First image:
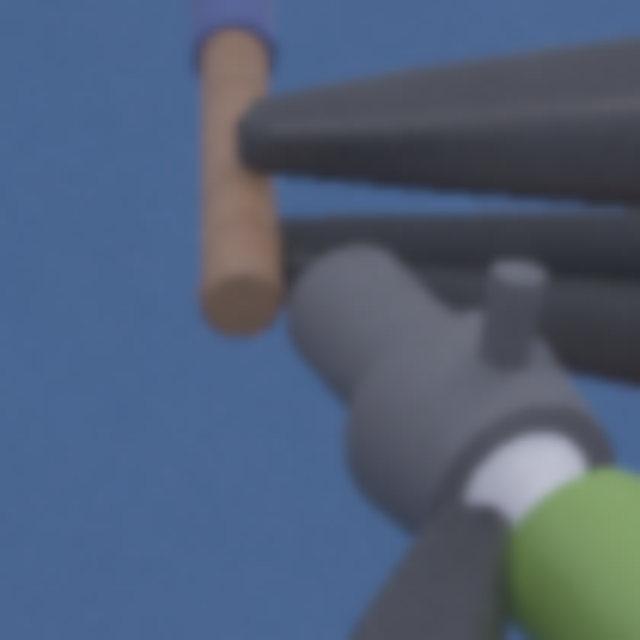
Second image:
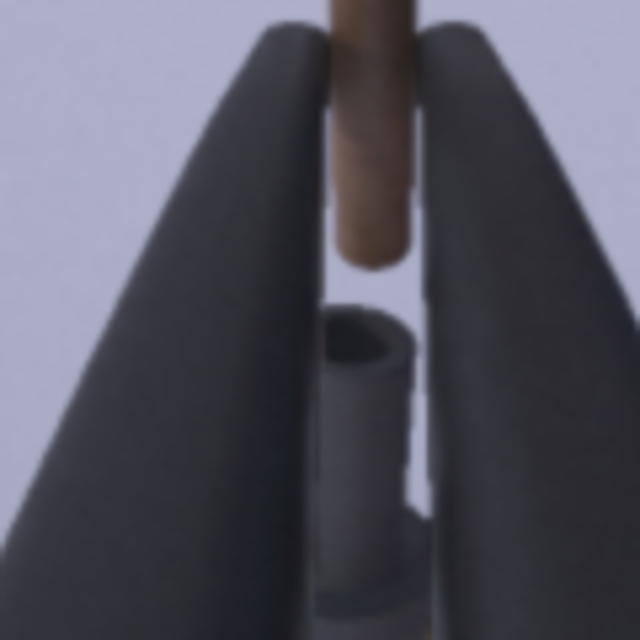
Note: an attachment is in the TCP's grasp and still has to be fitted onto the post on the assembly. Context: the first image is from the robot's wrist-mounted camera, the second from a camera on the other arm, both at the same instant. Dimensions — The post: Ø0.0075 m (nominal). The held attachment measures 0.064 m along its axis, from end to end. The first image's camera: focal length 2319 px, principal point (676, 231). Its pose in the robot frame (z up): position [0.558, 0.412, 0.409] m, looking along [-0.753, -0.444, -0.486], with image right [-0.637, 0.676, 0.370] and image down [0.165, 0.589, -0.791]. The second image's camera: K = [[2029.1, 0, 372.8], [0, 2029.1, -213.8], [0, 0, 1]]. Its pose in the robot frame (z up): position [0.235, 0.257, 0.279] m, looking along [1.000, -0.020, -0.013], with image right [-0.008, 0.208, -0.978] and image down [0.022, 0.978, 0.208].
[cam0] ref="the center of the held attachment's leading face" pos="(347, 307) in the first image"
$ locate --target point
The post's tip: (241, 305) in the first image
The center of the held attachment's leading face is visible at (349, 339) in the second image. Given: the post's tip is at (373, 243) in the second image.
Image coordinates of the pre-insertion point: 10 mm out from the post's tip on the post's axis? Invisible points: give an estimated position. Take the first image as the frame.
(243, 358)
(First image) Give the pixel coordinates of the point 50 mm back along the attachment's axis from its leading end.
(612, 588)
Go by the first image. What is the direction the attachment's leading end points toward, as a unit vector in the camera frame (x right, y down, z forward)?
[-0.50, -0.39, 0.77]
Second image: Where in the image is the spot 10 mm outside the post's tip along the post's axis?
(373, 311)
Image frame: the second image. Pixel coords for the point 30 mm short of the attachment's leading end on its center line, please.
(332, 615)
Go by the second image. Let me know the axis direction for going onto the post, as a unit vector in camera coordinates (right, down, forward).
[0.00, -0.80, -0.60]
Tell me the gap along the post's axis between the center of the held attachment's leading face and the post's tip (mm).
2.2 mm
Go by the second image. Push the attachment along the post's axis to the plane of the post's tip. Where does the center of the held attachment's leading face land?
(349, 324)
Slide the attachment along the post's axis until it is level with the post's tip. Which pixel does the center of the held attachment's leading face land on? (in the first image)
(346, 296)
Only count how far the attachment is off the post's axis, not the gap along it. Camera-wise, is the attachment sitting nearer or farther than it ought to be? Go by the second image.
nearer
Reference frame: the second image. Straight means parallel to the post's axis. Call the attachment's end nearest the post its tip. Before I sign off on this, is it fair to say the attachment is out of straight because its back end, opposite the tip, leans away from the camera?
No
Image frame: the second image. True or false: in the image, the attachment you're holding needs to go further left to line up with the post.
False
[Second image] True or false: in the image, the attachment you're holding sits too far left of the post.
True
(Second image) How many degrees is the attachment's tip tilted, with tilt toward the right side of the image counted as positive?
3.4°
